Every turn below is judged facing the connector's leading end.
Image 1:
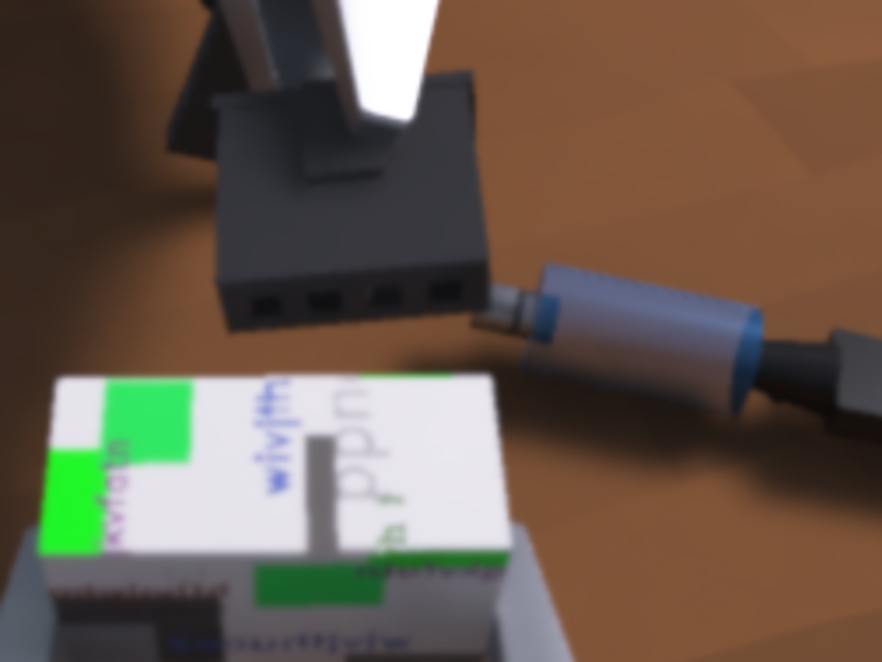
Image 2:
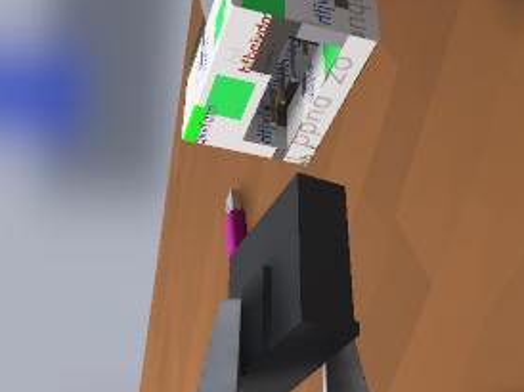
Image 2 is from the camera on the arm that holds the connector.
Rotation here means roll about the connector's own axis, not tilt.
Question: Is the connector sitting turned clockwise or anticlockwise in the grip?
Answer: anticlockwise
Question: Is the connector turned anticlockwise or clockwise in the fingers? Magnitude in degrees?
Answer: anticlockwise, 26°
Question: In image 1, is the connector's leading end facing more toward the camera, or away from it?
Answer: toward
